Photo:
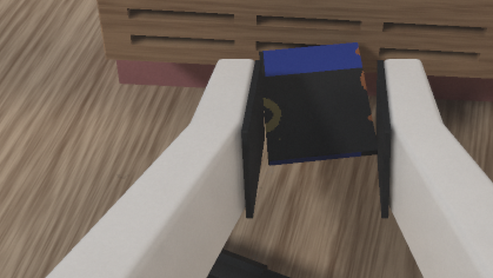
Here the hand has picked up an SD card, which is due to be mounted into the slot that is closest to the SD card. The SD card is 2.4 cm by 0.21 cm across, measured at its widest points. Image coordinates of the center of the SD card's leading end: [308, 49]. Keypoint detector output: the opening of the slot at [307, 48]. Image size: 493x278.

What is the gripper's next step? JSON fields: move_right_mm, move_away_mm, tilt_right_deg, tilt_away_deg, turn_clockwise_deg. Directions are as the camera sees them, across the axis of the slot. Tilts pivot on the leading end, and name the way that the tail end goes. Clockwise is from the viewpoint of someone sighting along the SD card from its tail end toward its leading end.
{"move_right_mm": -0.3, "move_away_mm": 2.0, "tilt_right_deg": -7, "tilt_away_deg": -4, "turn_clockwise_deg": 5}
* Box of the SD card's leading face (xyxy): [258, 41, 357, 56]
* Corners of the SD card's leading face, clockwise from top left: [258, 50], [357, 41], [357, 47], [259, 56]
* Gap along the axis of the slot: 0.0022 m
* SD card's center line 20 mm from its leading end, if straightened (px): [306, 110]
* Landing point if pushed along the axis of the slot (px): [308, 42]
